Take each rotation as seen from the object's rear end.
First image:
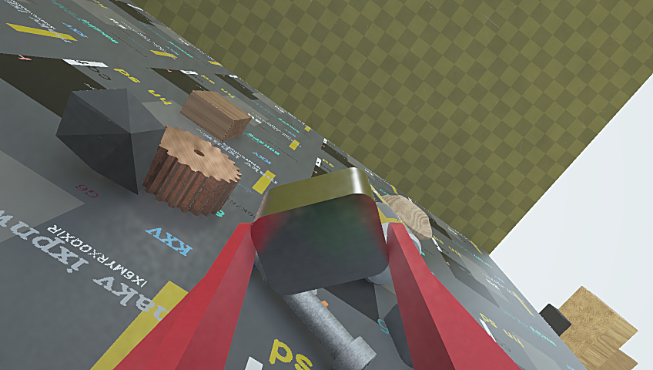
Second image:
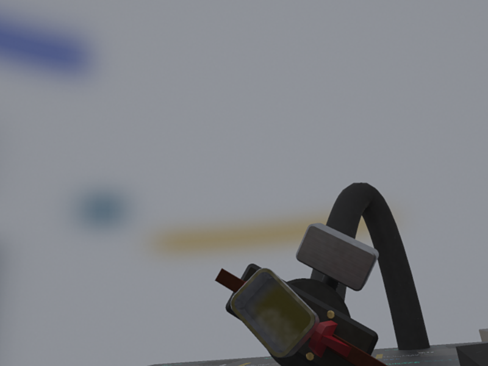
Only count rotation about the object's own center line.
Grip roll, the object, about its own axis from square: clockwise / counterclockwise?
counterclockwise
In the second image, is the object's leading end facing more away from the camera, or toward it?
toward
